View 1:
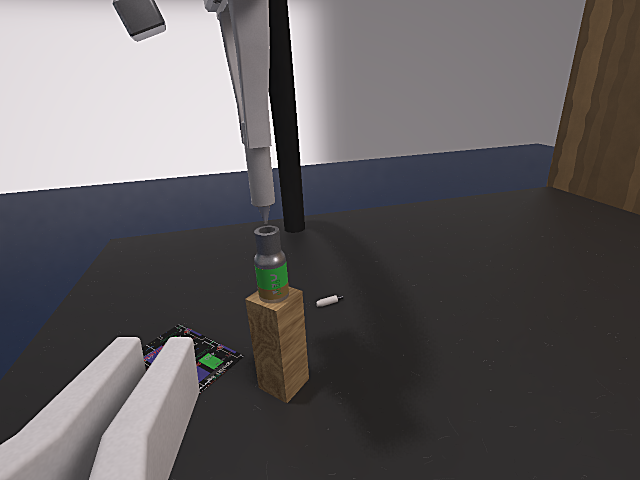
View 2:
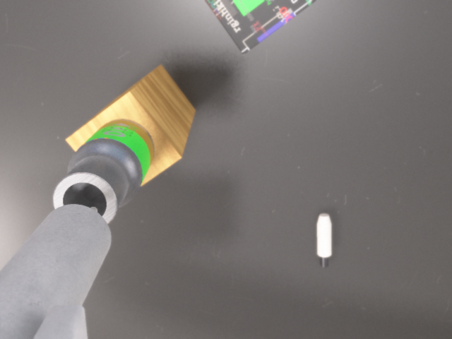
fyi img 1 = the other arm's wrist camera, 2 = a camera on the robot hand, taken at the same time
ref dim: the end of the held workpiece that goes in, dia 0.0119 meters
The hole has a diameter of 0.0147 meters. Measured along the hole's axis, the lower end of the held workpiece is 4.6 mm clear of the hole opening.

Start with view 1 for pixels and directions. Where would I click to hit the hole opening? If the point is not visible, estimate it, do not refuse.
(266, 230)

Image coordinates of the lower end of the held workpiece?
(265, 223)

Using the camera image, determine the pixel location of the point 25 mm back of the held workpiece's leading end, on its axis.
(262, 196)

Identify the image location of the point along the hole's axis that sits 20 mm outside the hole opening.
(264, 208)

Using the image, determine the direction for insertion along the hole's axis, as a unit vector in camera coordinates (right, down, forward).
[0.04, 0.91, 0.40]

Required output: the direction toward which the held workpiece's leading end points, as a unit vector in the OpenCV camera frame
[0.04, 0.91, 0.40]

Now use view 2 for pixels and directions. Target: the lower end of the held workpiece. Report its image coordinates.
(93, 210)

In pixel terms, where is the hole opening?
(84, 202)

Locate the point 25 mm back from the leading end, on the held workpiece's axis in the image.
(70, 245)

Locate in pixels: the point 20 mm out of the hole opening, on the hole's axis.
(66, 228)

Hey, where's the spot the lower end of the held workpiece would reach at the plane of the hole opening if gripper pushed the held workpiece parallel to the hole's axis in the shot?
(97, 204)

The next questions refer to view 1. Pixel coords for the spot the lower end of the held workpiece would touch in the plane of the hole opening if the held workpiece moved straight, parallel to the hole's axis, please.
(266, 228)

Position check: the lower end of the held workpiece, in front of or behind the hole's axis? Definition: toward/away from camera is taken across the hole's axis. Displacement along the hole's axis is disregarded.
Behind

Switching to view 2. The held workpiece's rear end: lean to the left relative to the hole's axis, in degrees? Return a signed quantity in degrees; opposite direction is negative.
0
